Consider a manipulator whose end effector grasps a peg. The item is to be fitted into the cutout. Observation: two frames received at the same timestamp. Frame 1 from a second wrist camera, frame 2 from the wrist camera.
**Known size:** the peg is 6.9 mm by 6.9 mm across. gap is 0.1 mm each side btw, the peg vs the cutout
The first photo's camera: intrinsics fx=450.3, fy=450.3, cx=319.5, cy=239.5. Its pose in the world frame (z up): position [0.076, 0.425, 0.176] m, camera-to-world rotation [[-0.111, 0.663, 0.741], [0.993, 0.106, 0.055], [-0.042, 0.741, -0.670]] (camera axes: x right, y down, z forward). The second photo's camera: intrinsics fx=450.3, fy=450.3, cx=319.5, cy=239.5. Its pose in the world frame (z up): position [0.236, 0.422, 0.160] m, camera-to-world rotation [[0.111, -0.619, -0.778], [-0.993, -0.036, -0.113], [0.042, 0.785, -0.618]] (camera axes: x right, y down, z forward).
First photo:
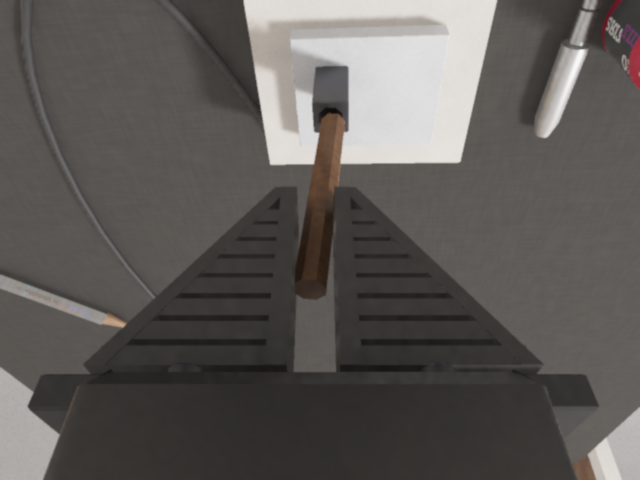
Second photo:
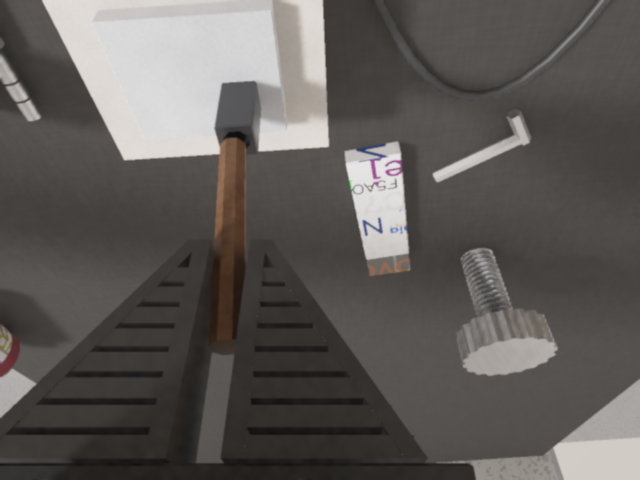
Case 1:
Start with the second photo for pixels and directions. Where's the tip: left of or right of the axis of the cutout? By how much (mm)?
left, 0.8 mm
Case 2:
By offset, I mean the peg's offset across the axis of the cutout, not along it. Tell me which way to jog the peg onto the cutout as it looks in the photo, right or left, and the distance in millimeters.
Right, 0.8 millimeters
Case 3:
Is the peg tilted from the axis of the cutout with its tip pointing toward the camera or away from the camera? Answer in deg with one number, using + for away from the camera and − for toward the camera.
1
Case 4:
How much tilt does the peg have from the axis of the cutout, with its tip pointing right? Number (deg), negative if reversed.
-3
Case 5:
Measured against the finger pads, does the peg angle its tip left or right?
left
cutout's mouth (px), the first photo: x=330, y=117
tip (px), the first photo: x=333, y=124
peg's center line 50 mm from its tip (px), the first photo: x=314, y=253
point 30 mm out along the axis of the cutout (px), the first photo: x=327, y=184
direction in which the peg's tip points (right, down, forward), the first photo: [0.10, -0.74, 0.67]
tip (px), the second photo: x=233, y=147
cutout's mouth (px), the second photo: x=236, y=141
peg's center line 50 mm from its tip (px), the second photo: x=228, y=303
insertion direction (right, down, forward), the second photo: [-0.04, -0.78, 0.62]
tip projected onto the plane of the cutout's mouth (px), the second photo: x=234, y=141
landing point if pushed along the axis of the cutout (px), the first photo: x=333, y=118
